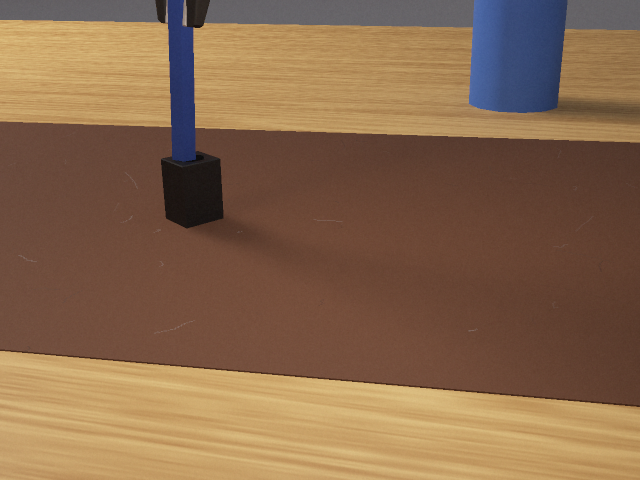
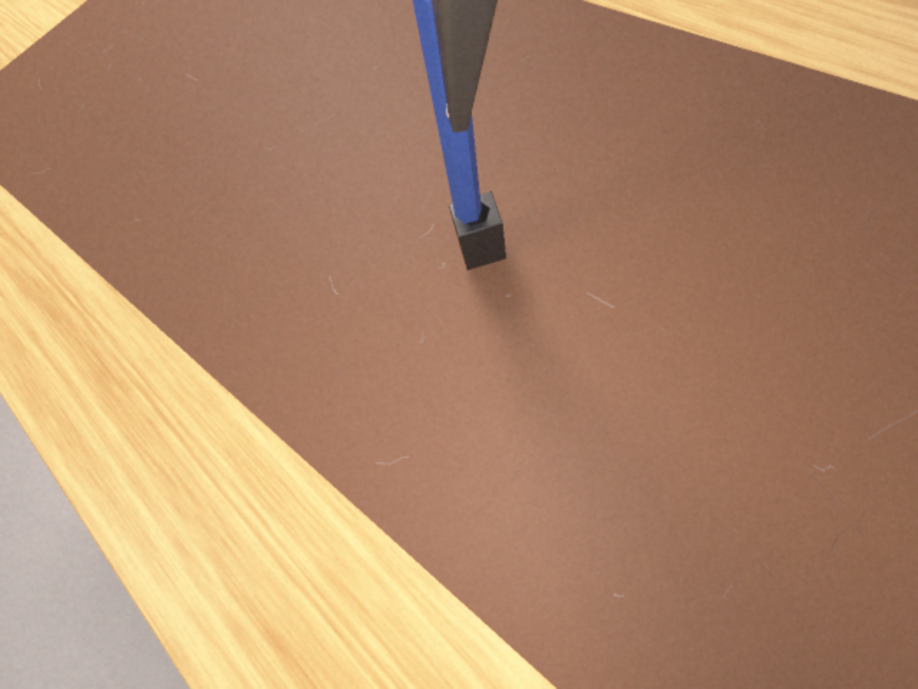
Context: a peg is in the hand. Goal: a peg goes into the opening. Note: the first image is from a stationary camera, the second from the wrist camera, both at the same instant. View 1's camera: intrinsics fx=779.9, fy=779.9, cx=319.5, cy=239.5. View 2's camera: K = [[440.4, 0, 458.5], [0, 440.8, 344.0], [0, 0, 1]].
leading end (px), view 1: (184, 157)
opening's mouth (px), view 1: (190, 158)
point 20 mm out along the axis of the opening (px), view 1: (186, 107)
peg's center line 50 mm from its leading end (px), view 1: (180, 25)
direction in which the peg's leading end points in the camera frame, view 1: [-0.04, 0.93, 0.37]
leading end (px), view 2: (468, 212)
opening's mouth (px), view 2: (474, 212)
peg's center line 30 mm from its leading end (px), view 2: (459, 153)
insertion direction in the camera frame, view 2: [0.15, 0.36, 0.92]
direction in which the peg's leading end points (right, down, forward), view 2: [0.11, 0.33, 0.94]
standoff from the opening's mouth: 0 mm
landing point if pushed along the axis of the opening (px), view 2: (468, 212)
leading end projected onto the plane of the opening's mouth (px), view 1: (184, 158)
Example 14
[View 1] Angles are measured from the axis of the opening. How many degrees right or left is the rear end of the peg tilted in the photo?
3° right.
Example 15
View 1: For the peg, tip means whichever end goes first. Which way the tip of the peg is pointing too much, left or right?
It points too much to the left.
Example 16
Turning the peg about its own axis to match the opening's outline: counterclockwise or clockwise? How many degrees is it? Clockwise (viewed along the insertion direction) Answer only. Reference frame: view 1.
counterclockwise, 1 degree
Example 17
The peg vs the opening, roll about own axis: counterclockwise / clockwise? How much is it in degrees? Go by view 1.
clockwise, 1 degree
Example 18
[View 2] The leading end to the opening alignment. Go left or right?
right
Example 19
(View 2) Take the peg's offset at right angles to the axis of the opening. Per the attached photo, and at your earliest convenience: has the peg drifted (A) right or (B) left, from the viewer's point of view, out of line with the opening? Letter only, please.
B
